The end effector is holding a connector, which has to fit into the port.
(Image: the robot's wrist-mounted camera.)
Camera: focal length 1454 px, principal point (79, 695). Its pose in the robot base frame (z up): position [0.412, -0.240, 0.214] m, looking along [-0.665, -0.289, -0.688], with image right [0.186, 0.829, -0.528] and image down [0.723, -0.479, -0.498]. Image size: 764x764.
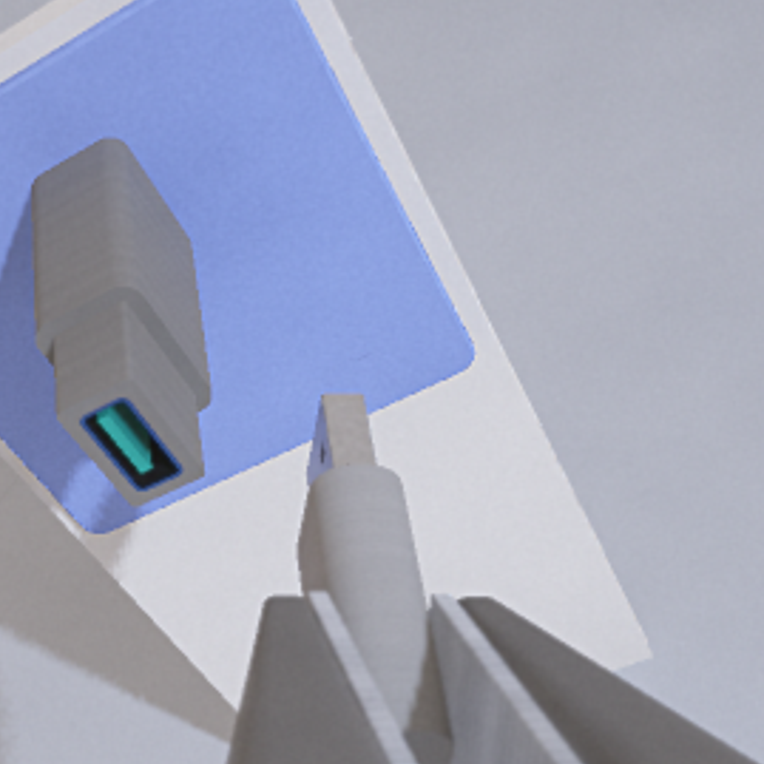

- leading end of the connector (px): (333, 434)
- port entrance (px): (132, 446)
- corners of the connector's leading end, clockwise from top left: (321, 392), (364, 392), (345, 474), (305, 474)
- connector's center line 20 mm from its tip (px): (357, 575)
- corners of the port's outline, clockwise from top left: (82, 420), (123, 399), (180, 471), (140, 489)
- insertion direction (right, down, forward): [-0.04, -0.80, 0.60]
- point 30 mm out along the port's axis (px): (150, 657)
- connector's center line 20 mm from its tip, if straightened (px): (362, 573)

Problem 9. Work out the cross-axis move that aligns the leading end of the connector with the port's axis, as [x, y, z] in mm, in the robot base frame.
[-3.6, -20.0, 7.8]

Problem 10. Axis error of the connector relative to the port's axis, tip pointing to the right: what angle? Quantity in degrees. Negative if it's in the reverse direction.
1

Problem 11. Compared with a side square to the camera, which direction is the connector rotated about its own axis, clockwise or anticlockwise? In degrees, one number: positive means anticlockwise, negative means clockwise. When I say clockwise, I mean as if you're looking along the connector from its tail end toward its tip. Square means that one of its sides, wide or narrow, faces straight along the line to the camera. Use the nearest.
-16

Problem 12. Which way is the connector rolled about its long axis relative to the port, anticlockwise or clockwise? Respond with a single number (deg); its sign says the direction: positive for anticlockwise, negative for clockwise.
-33

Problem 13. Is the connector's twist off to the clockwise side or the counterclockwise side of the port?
clockwise

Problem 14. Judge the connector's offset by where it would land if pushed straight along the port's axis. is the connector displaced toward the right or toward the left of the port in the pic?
toward the right

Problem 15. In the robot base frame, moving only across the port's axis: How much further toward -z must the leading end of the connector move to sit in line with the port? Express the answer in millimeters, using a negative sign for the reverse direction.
-8

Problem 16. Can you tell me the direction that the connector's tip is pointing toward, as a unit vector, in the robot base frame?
[-0.98, 0.20, 0.00]

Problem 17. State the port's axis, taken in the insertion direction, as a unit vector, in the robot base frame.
[-0.98, 0.18, 0.00]

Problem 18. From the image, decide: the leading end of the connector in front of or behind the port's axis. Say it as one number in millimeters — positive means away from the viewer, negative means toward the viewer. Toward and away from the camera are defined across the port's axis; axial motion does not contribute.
0
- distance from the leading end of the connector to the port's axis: 22 mm
